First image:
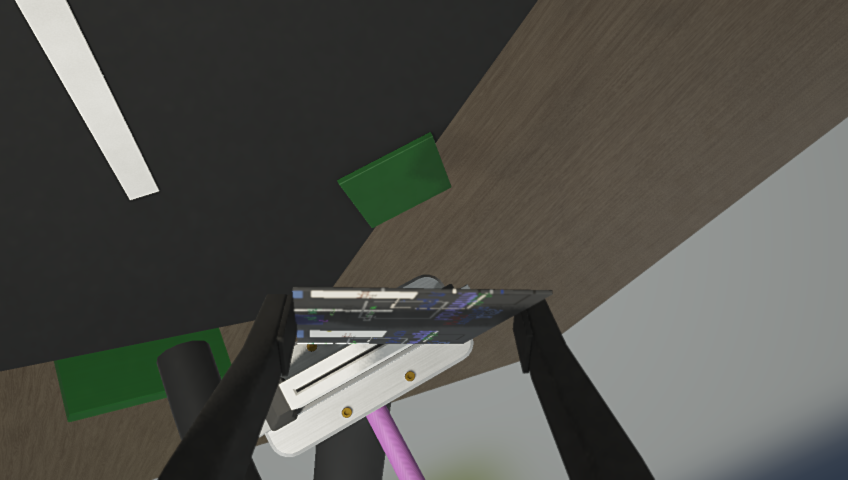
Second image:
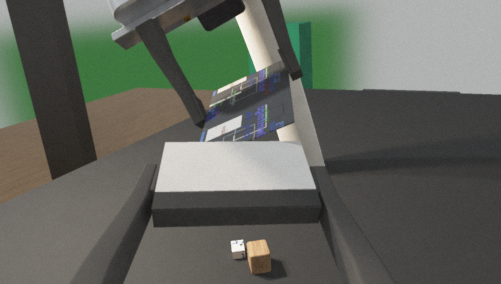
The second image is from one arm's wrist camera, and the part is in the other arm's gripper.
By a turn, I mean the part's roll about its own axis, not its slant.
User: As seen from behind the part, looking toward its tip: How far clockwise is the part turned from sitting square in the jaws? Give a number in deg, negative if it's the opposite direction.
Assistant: 0
